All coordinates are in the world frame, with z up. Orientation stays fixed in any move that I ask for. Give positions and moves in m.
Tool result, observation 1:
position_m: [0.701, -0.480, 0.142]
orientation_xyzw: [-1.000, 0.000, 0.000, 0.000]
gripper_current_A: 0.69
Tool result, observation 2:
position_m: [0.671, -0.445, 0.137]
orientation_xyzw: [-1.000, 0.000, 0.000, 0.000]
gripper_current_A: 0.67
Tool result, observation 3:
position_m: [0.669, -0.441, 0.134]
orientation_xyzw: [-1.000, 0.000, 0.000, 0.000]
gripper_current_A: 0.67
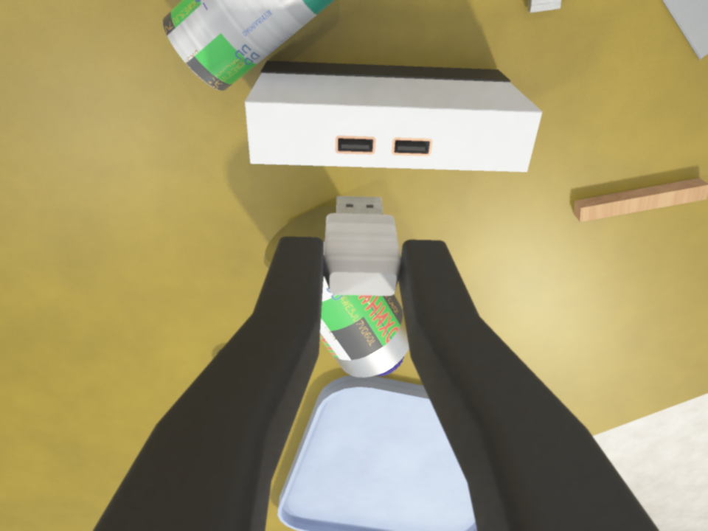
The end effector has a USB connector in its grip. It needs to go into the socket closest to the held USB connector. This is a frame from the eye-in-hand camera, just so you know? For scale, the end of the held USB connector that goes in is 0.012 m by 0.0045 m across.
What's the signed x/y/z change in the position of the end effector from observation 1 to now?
[-0.032, 0.039, -0.008]
